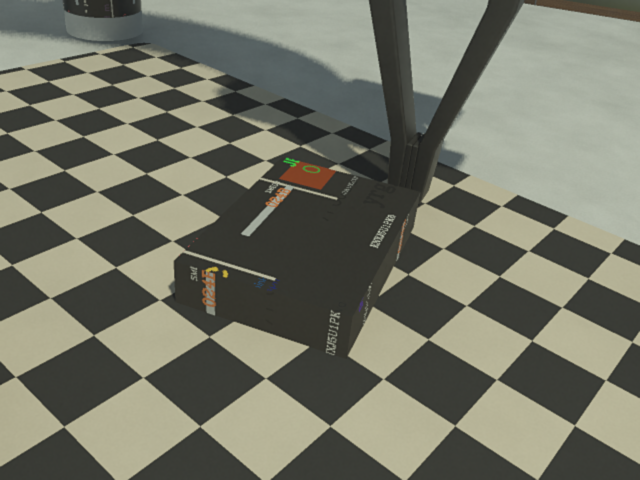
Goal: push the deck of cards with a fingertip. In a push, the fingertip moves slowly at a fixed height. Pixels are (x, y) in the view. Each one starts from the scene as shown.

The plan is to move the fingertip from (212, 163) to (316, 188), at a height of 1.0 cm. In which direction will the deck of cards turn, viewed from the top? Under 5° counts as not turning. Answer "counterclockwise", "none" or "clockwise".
clockwise

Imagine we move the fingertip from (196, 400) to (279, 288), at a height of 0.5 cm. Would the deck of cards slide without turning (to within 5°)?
Yes

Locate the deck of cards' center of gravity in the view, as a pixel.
(309, 242)

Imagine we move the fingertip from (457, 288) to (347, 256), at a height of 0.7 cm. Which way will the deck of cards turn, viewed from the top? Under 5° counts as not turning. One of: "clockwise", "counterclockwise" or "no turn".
no turn

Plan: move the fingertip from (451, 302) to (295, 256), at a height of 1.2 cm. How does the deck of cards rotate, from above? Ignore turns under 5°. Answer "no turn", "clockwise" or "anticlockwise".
clockwise

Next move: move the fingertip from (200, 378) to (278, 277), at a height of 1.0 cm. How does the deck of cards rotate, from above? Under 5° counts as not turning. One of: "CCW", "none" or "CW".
none
